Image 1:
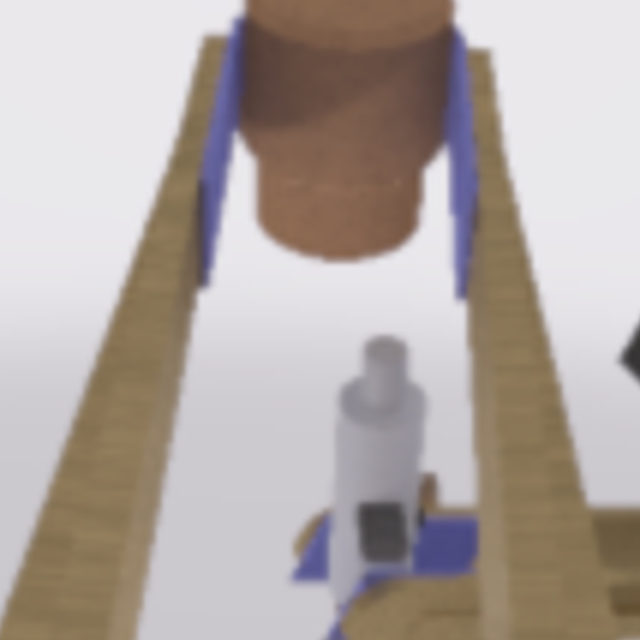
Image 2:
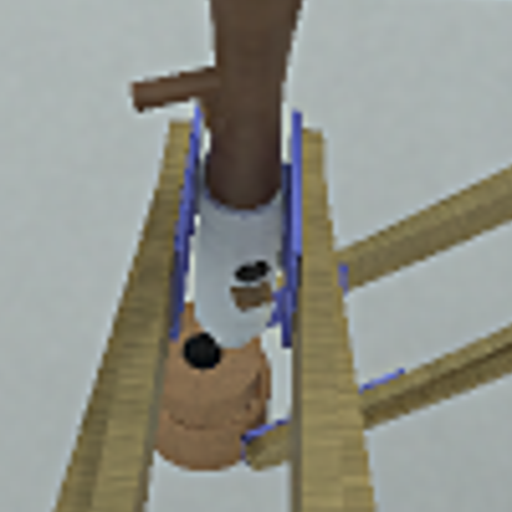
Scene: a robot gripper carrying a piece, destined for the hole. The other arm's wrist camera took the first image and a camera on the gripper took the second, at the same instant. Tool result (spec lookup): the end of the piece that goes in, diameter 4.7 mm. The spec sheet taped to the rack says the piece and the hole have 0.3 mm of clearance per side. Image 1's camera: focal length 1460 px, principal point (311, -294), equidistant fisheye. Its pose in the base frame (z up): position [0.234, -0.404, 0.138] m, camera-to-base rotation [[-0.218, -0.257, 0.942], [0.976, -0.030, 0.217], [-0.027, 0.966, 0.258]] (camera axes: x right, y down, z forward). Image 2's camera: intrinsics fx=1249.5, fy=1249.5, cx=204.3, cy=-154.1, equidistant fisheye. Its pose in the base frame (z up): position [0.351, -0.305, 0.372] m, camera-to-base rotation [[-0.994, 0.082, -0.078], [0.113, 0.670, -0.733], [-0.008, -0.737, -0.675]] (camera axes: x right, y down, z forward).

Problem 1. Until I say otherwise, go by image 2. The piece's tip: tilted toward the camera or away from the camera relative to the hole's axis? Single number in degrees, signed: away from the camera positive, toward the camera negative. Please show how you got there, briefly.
Tip at (231, 332)
50 mm back along its center line: (249, 87)
If it were straight, that would be at (235, 87)
The difference has a component of 0.6 px away from the camera
At about 9.02 px/mm, that's 0.6 / 9.02 = 0.1 mm
Its back end leans asin(0.1 / 50) = 0° that way
=> 0

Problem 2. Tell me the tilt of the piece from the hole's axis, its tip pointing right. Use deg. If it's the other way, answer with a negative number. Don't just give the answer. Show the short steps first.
Tip at (231, 332)
50 mm back along its center line: (249, 87)
If it were straight, that would be at (235, 87)
The difference has a component of 14.2 px right
At about 11.33 px/mm, that's 14.2 / 11.33 = 1.3 mm
Its back end leans asin(1.3 / 50) = 1° that way, so its tip points left
=> -1

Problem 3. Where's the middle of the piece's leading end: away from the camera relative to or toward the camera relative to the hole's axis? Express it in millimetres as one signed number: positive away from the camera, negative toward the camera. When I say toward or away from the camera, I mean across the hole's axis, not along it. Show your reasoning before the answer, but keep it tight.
Image 2: tip at (231, 332), hole at (202, 351)
Image 1: tip at (386, 348), hole at (338, 213)
Let g be the gap along the axis, d the offset away from image 2's camera, and s the offset to the right in image 2
s ≈ 3.6 mm
In image 2 it looks 2.2 mm out along the axis: 0.42 g + 0.91 d - 0.02 s = 2.2
In image 1 it looks 13.4 mm out along the axis: 0.82 g + 0.21 d + 0.53 s = 13.4
Solving: g = 15.2 mm, d = -4.5 mm
=> -4.5
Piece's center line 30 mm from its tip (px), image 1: (371, 553)
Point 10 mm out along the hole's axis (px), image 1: (333, 296)
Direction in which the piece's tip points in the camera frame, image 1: [0.03, -0.97, -0.23]
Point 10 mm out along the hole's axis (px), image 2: (202, 318)
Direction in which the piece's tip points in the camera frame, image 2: [-0.01, 0.74, 0.67]
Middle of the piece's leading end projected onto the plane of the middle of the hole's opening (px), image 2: (230, 381)
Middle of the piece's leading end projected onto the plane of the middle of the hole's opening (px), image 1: (396, 226)
